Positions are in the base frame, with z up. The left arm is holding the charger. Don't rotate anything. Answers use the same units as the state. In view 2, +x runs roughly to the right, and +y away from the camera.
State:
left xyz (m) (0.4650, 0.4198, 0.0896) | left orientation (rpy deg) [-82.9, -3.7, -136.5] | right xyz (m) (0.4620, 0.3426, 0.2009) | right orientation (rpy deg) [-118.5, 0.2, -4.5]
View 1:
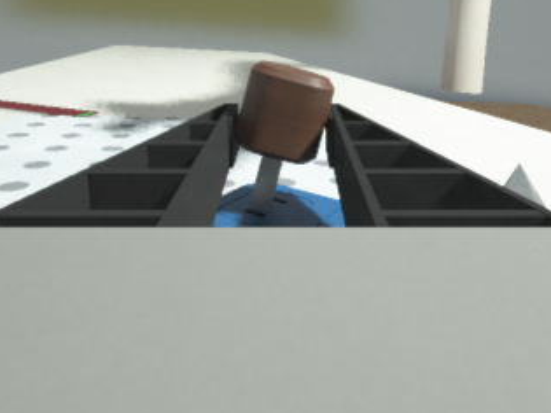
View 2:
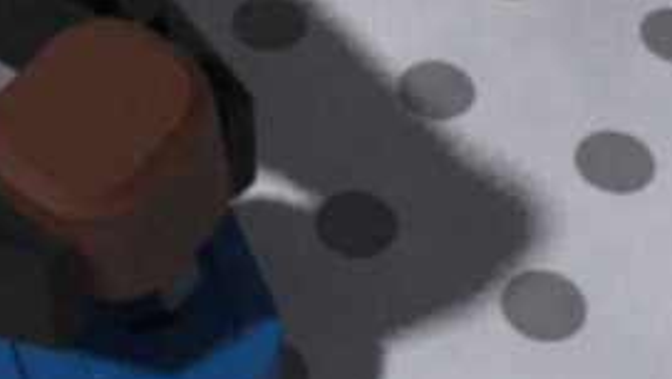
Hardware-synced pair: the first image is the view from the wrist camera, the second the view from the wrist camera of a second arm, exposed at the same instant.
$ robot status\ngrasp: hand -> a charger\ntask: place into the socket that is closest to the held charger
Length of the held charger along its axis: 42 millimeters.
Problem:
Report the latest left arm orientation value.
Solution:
[-82.9, -3.7, -136.5]
